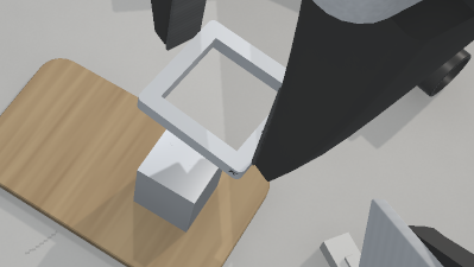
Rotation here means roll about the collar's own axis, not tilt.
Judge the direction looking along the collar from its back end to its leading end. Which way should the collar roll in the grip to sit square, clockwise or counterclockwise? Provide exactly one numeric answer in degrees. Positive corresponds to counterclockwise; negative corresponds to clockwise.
-20

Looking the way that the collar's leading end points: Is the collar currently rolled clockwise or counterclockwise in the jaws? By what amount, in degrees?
Counterclockwise, 20 degrees

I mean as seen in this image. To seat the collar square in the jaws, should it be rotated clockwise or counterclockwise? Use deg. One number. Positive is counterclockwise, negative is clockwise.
-20
